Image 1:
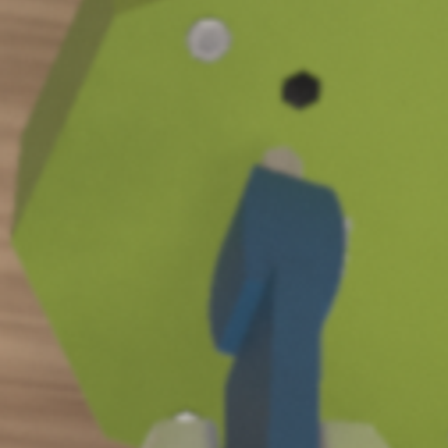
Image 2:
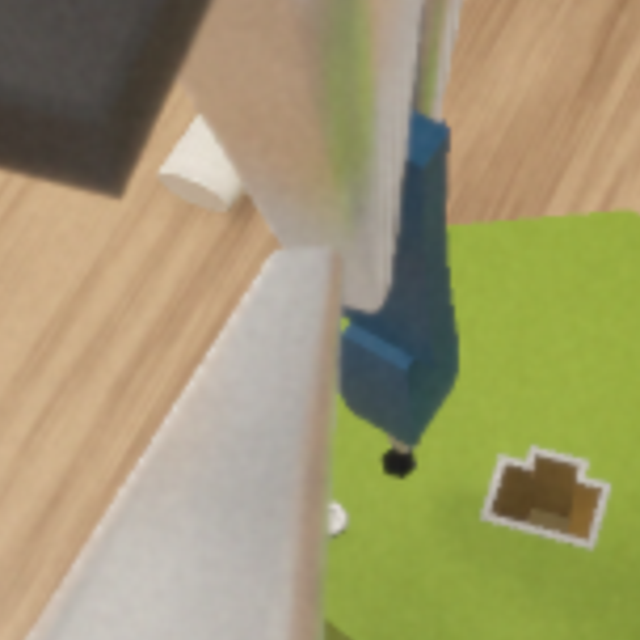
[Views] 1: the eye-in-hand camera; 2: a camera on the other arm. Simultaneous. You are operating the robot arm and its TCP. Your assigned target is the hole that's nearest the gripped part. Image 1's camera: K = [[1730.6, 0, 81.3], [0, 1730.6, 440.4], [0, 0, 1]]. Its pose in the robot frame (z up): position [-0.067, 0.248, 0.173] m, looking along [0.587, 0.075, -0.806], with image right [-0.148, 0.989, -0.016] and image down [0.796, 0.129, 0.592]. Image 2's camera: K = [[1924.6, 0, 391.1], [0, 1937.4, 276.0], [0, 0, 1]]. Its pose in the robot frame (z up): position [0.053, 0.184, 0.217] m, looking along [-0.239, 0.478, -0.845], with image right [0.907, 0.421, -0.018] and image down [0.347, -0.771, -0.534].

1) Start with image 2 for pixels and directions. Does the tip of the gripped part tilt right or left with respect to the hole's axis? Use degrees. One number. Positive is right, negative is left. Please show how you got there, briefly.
Tip at (405, 439)
30 mm back along its center line: (393, 326)
If it were straight, that would be at (402, 302)
The difference has a component of 8.9 px left
At about 9.84 px/mm, that's 8.9 / 9.84 = 0.9 mm
Its back end leans asin(0.9 / 30) = 2° that way, so its tip points right
Answer: 2

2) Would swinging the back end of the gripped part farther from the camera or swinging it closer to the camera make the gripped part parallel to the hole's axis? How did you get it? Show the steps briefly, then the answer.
If it were straight, the gripped part would be seen about 27° from end-on
It's seen about 22° from end-on
Its back end leans 27 - 22 = 5° closer to the camera, so its tip points farther from the camera
Answer: Farther

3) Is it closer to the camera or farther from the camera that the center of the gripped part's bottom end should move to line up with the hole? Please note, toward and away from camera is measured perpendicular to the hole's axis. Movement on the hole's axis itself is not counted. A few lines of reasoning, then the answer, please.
Image 2: tip at (405, 439), hole at (398, 462)
Image 1: tip at (280, 160), hole at (301, 90)
Let g be the gap along the axis, d the offset away from image 2's camera, and s the offset to the right in image 2
s ≈ 0.9 mm
In image 2 it looks 2.5 mm out along the axis: 0.45 g + 0.89 d = 2.5
In image 1 it looks -3.3 mm across the axis (right is positive): 1.0 d + 0.05 s = -3.3
Solving: g = 12.2 mm, d = -3.3 mm
Answer: Farther

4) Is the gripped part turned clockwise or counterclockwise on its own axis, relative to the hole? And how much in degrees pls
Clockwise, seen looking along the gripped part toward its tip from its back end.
Clockwise, 16 degrees

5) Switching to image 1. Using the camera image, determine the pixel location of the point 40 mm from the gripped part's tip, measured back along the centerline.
(271, 390)

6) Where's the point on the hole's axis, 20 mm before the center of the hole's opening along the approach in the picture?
(319, 181)

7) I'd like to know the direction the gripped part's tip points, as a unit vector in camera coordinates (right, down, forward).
[0.11, -0.59, 0.80]

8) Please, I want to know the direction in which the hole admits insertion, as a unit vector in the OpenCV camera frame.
[0.02, -0.59, 0.81]

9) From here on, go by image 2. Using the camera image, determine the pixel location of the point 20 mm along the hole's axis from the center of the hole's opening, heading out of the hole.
(396, 381)

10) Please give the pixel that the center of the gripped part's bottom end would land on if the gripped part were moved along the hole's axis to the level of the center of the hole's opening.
(406, 486)

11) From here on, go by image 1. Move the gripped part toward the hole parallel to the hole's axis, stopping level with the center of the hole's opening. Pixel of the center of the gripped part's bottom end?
(272, 106)

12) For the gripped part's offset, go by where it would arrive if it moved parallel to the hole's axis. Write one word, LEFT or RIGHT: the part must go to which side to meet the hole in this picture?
RIGHT

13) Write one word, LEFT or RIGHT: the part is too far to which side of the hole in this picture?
LEFT
